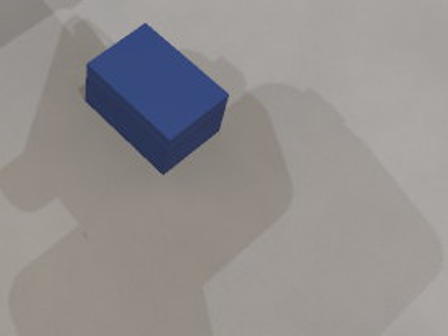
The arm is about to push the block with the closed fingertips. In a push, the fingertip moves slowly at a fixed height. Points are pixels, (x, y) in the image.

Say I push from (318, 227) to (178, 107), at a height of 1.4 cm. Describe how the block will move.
It slides along with almost no turn.
